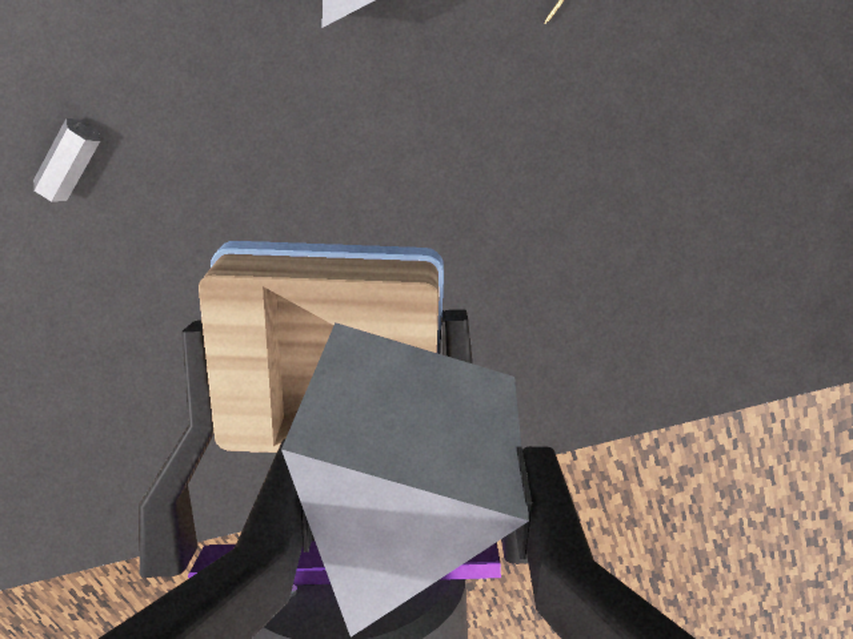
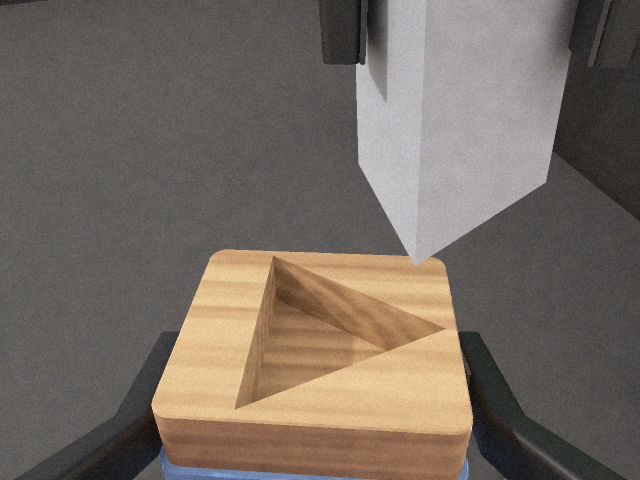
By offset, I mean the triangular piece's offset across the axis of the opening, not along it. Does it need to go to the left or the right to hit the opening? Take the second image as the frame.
left
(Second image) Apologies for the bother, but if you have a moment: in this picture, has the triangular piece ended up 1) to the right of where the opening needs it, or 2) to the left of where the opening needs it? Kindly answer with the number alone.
1
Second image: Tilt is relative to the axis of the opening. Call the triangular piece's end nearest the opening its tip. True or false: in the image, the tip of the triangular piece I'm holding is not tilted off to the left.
True
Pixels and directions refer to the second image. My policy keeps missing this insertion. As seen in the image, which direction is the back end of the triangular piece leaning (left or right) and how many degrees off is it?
Left, 3 degrees
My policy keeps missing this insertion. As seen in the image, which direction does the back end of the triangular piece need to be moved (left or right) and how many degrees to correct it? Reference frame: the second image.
Right, 3 degrees
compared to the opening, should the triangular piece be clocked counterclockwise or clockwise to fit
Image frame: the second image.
clockwise
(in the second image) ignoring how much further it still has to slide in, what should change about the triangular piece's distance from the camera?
make it closer
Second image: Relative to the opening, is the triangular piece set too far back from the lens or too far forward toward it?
Too far back from the lens, 12 mm.
